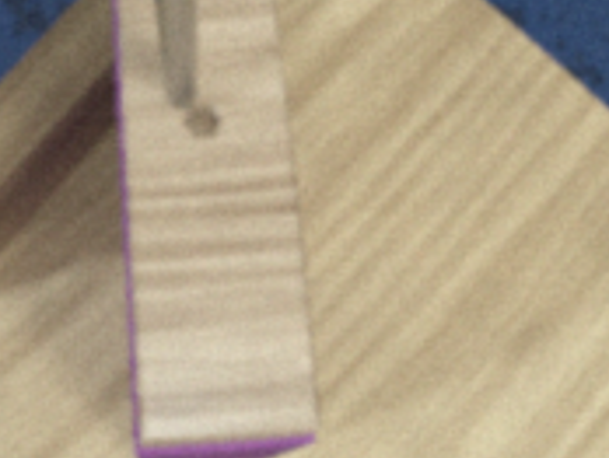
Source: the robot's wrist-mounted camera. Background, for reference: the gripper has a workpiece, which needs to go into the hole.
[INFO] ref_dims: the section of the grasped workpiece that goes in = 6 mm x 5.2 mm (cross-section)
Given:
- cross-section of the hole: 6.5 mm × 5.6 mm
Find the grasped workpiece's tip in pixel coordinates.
[181, 97]
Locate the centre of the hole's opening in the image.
[203, 119]
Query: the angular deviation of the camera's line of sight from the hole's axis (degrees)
20 degrees
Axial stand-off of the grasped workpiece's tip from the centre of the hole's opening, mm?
0.3 mm
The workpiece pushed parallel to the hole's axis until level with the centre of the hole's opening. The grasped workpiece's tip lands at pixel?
[181, 98]
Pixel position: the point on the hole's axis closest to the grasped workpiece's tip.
[203, 119]
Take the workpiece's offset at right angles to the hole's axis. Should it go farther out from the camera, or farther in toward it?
Farther in toward the camera, 4.0 mm.
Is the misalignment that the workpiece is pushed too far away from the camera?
Yes
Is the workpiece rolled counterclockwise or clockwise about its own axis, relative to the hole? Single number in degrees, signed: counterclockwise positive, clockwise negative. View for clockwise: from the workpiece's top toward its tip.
-3
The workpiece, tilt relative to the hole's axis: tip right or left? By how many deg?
right, 1 degree
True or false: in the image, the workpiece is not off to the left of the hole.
False
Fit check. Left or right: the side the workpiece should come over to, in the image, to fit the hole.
Right
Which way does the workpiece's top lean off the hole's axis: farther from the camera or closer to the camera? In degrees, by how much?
closer, 4 degrees
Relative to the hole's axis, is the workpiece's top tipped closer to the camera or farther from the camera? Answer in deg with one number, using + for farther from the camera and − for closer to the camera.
-4
